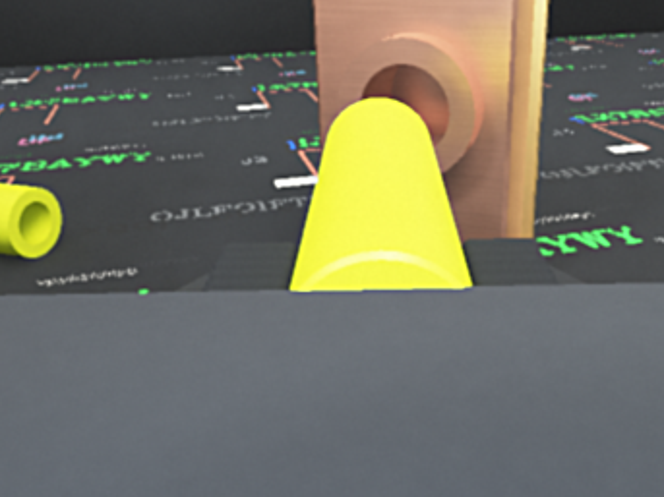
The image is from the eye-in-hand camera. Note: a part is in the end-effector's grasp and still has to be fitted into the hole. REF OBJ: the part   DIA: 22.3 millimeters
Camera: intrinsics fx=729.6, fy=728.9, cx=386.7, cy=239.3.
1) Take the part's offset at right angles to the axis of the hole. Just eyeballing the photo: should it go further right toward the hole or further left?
It should go further left.
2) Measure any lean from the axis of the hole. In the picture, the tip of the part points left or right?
left
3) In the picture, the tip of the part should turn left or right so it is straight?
right
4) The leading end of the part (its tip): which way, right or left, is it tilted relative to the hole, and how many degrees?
Left, 20.7°
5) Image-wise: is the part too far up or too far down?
Too far down
